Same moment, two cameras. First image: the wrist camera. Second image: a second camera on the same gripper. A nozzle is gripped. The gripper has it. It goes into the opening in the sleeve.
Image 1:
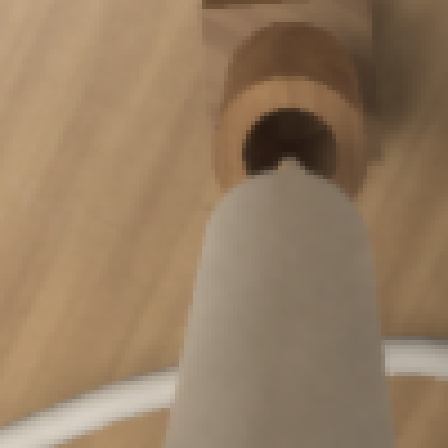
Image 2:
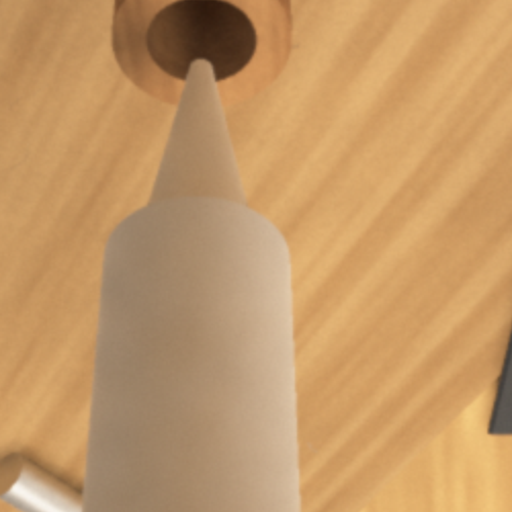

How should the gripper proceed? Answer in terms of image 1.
It's lined up and straight, so guide it straight in.
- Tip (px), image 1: (289, 167)
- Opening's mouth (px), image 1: (290, 154)
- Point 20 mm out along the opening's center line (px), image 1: (289, 226)
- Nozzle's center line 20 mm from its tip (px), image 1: (287, 244)
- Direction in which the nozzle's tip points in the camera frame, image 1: [0.05, -0.08, 1.00]
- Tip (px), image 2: (200, 67)
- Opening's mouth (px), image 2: (201, 41)
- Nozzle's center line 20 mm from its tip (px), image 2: (196, 245)
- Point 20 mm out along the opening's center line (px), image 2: (196, 211)
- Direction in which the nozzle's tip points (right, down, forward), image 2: [0.04, -0.71, 0.71]
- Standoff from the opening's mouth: 3.7 mm
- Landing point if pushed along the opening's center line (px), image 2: (201, 39)
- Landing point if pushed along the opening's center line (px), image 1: (290, 156)
